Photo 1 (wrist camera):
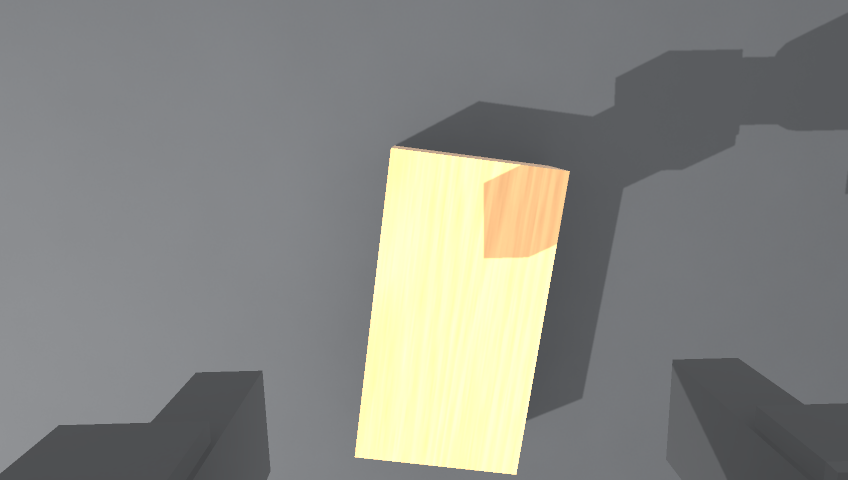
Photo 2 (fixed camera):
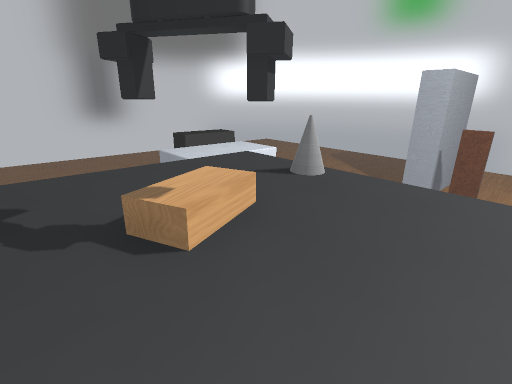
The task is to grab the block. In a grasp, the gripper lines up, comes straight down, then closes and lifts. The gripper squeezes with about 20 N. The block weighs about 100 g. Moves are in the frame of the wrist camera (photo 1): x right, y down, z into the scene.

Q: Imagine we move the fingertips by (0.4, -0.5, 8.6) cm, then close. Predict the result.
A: It's held firmly, and lifts cleanly.
